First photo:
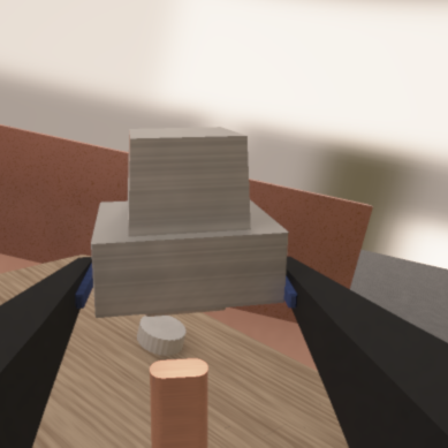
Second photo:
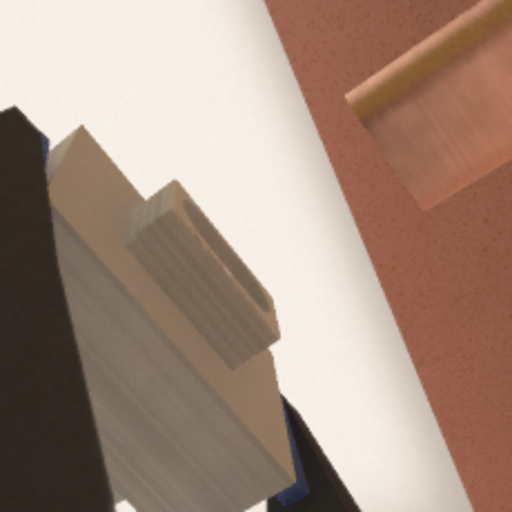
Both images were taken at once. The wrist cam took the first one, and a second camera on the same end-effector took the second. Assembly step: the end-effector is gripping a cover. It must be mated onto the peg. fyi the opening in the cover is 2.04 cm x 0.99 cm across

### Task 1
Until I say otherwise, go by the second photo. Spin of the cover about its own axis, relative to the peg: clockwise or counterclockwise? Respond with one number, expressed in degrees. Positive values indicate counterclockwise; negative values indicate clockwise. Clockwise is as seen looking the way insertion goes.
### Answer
+3

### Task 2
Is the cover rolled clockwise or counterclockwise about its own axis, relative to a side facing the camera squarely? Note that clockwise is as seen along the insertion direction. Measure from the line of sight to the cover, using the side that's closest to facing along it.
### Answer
Clockwise

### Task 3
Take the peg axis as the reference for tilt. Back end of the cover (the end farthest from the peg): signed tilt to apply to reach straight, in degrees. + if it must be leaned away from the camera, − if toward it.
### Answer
4°

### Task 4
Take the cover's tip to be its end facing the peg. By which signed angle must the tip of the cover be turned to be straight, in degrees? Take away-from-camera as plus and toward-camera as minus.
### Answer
-4°

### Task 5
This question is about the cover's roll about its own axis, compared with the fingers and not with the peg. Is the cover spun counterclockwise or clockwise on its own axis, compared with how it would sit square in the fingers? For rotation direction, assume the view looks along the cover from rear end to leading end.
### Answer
Counterclockwise

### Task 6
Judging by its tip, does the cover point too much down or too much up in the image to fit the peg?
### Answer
up

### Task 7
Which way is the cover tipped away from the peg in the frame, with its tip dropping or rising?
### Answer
rising

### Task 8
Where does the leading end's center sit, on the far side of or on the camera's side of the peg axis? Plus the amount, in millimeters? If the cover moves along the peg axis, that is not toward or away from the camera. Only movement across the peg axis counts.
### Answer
3.0 mm to the camera's side

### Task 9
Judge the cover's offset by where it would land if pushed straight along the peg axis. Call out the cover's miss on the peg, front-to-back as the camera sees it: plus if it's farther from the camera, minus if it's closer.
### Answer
-3.0 mm
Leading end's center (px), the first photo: (182, 301)
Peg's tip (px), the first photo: (179, 368)
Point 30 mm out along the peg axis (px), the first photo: (178, 281)
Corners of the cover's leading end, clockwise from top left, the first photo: (143, 293), (215, 287), (226, 310), (145, 317)
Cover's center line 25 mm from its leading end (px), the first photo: (182, 225)
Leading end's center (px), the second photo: (227, 256)
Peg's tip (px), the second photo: (385, 154)
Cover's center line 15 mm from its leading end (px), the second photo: (143, 315)
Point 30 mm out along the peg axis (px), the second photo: (201, 273)
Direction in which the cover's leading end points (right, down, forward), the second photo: [0.77, -0.55, -0.33]
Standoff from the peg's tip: 24.5 mm
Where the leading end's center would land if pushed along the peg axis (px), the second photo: (384, 154)
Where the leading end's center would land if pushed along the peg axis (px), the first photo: (183, 373)

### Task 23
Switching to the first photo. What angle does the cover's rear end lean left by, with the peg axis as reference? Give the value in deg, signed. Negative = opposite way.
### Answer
0
